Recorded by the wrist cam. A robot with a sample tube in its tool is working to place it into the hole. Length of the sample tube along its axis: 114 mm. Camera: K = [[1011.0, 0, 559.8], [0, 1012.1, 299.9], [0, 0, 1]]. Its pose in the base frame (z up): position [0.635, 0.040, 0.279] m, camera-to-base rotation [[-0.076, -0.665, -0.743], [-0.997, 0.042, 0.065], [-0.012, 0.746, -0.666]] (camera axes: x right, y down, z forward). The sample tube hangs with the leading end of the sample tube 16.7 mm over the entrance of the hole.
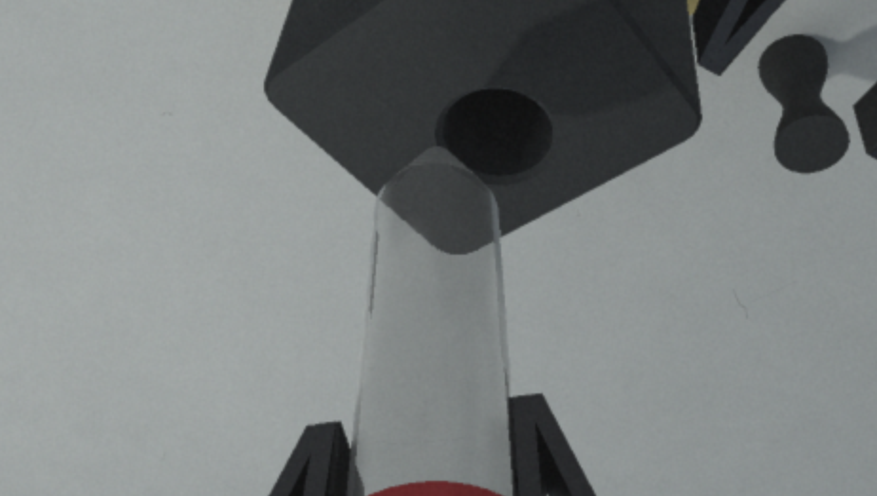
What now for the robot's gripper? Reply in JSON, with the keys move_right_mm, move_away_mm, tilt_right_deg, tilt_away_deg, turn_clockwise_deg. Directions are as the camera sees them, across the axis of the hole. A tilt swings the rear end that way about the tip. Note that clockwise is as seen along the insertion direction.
{"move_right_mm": 13.4, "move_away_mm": 5.6, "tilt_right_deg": -4, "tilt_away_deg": 10, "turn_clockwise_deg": 0}
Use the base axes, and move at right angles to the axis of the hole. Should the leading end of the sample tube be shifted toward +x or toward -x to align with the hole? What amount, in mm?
8.5 mm -x
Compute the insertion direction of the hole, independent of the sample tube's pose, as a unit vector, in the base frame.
[0.00, 0.00, -1.00]
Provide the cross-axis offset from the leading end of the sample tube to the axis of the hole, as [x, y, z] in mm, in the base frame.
[-8.5, -11.8, 0.0]
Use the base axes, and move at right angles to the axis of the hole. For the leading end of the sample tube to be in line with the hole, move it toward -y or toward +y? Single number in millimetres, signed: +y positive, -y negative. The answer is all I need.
-11.8
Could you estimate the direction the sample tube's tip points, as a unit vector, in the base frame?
[-0.15, 0.11, -0.98]
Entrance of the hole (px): (497, 138)
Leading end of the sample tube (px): (437, 158)
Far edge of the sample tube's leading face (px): (436, 170)
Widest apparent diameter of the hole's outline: 111 px
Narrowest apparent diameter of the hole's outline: 86 px
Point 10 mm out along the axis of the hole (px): (495, 165)
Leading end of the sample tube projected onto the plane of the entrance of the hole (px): (443, 112)
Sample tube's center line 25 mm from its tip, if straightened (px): (425, 237)
